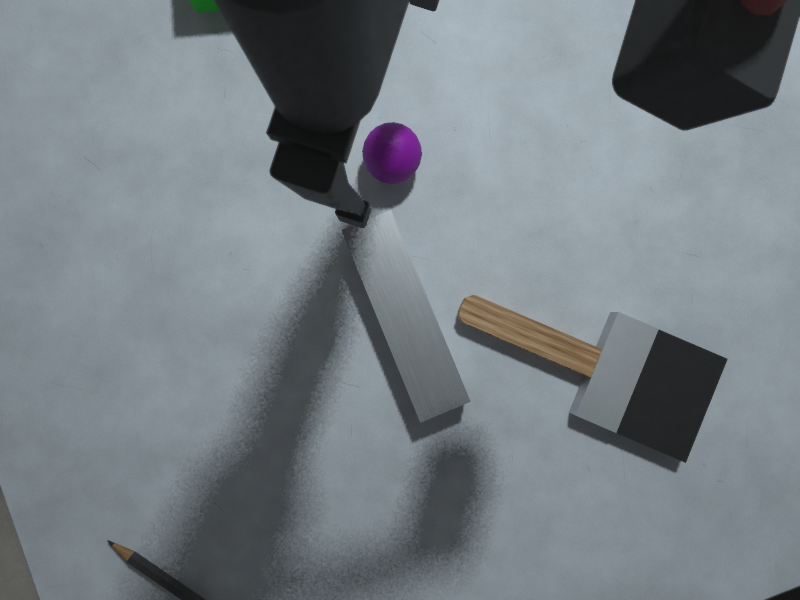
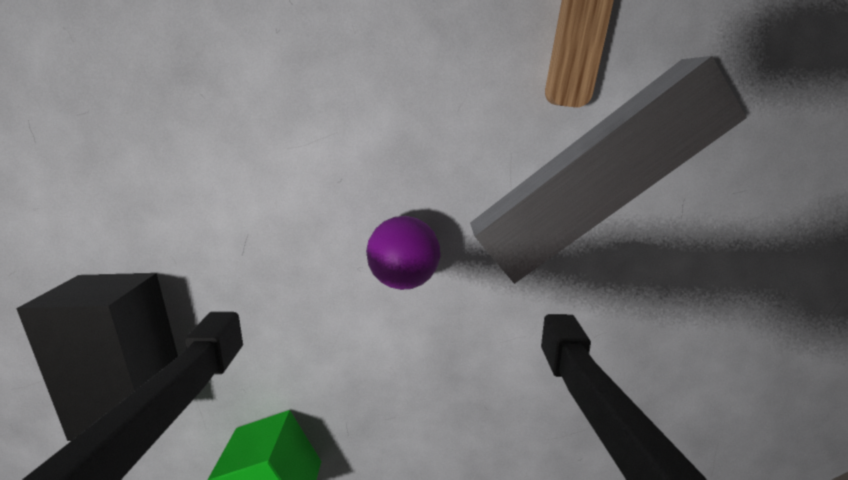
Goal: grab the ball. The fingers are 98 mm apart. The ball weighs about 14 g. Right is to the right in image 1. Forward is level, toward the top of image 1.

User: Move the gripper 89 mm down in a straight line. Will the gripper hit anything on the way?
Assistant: Yes.
